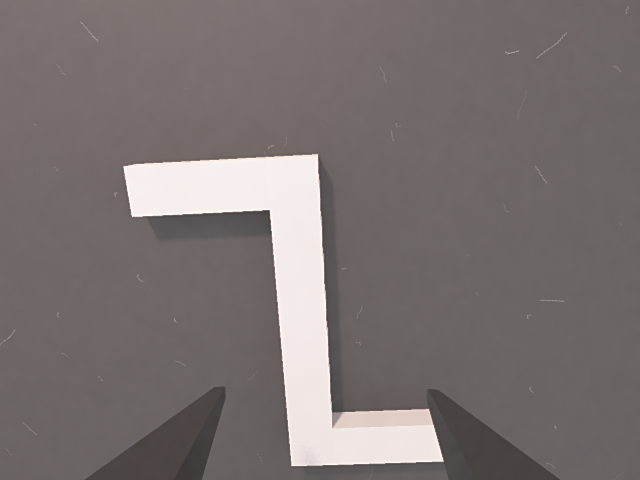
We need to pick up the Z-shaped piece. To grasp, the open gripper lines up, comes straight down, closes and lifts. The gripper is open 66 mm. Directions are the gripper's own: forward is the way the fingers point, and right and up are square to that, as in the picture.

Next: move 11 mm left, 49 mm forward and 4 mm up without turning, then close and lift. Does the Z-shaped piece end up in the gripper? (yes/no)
yes

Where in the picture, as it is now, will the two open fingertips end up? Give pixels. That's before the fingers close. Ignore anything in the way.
[226, 316] and [377, 318]

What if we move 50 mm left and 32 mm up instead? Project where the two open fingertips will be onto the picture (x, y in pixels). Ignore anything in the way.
[61, 299] and [272, 301]
